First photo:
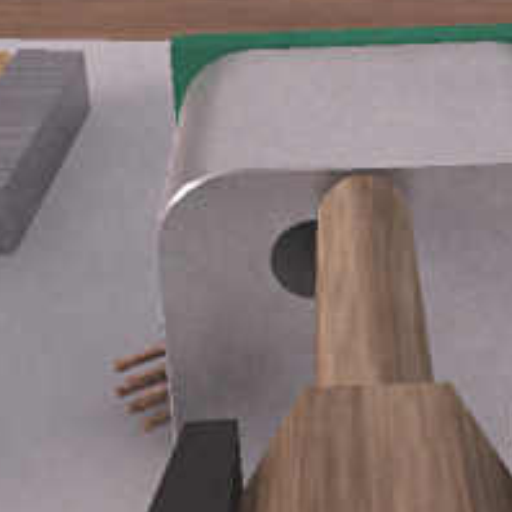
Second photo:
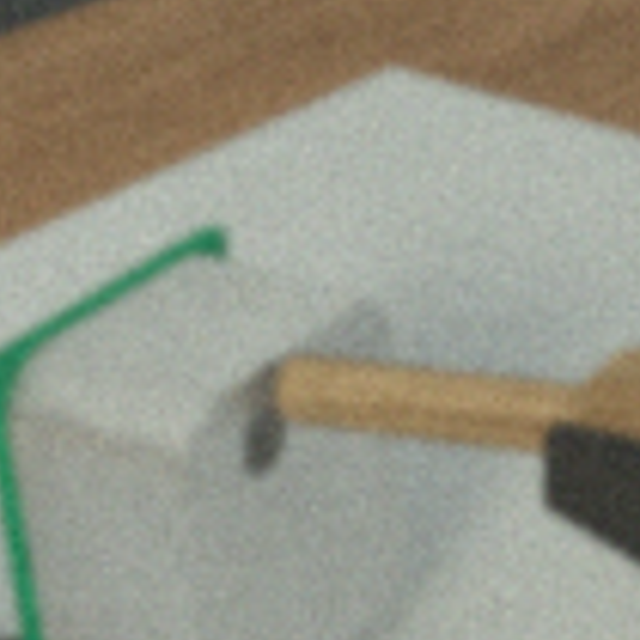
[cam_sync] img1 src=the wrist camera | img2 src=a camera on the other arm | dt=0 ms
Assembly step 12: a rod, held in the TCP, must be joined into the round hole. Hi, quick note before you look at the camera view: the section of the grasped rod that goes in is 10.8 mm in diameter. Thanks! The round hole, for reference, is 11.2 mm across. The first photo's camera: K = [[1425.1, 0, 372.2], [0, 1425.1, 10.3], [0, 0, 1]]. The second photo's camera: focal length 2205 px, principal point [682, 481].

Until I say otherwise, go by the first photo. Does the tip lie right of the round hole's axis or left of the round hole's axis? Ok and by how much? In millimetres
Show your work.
Tip at [364, 219], round hole at [317, 260]
Gap along the axis ≈ 2.7 mm
Pushed straight in, it lands at [363, 206]
Its miss has a component of 47.5 px right
Scale that way ≈ 8.5 px/mm
Offset = 47.5 / 8.5 = 5.6 mm
=> 5.6 mm right
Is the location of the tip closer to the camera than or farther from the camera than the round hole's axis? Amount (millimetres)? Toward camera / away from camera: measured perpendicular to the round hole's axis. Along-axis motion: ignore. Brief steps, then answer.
The first photo: tip at [364, 219], round hole at [317, 260]
The second photo: tip at [299, 388], round hole at [265, 442]
Let g be the gap along the axis, d the offset away from the first photo's camera, and s the offset to the right in the first photo
s ≈ 5.6 mm
In the first photo it looks -4.7 mm out along the axis: 0.55 g + 0.83 d - 0.02 s = -4.7
In the second photo it looks 2.4 mm out along the axis: 0.83 g + 0.32 d + 0.45 s = 2.4
Solving: g = 2.7 mm, d = -7.3 mm
=> 7.3 mm closer
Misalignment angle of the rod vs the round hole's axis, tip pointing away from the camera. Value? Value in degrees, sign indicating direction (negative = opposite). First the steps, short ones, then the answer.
If it were straight, the rod would be seen about 32° from end-on
It's seen about 23° from end-on
Its tail end leans 32 - 23 = 9° closer to the camera, so its tip points farther from the camera
=> 9
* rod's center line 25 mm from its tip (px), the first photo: [370, 319]
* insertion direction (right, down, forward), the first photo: [-0.03, -0.40, 0.92]
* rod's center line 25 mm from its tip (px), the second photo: [436, 404]
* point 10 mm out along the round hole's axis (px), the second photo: [319, 458]
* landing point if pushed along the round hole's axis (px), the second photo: [284, 384]
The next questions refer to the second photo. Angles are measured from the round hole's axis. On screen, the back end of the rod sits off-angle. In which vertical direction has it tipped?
Up
